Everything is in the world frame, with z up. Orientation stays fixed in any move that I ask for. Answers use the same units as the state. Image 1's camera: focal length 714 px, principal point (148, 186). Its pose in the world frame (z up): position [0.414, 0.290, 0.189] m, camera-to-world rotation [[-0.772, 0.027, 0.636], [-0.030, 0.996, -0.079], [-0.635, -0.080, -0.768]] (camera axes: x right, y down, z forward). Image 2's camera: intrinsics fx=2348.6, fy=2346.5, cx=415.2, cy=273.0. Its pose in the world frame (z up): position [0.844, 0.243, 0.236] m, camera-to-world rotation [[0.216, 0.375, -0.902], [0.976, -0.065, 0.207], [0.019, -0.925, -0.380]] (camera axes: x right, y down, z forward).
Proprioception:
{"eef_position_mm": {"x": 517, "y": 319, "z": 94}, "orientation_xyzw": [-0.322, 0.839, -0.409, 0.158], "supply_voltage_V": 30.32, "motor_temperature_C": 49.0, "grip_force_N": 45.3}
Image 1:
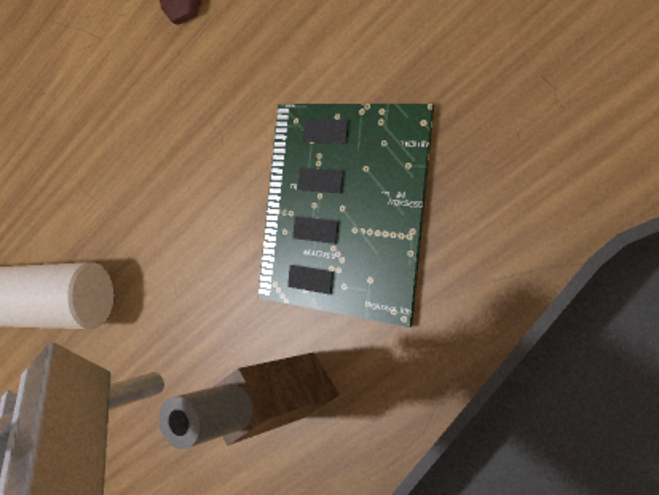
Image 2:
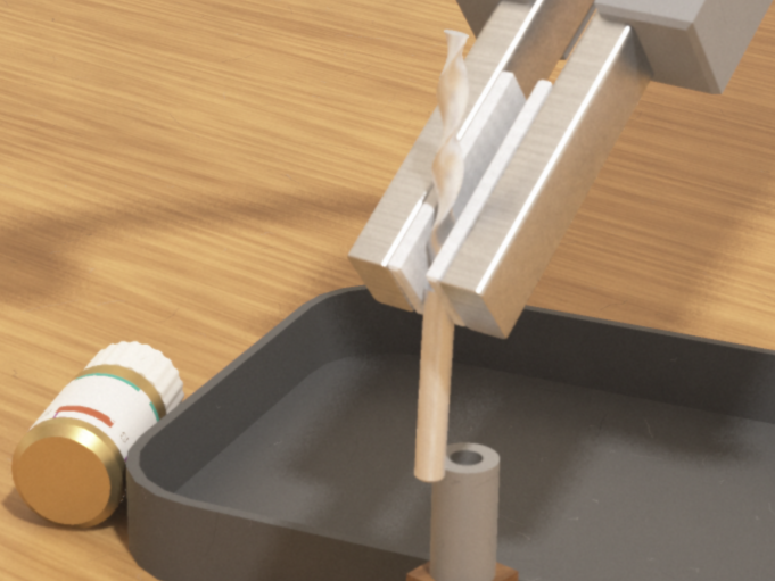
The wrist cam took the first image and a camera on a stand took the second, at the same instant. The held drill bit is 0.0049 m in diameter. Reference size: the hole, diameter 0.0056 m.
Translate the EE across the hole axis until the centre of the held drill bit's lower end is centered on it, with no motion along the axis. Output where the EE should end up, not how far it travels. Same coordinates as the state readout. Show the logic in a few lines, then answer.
Now at {"x": 517, "y": 319, "z": 94}
Move by {"x": -6, "y": 8, "z": 0}
x: 517 - 6 = 511
y: 319 + 8 = 327
z: 94 + 0 = 94
So: {"x": 511, "y": 327, "z": 94}
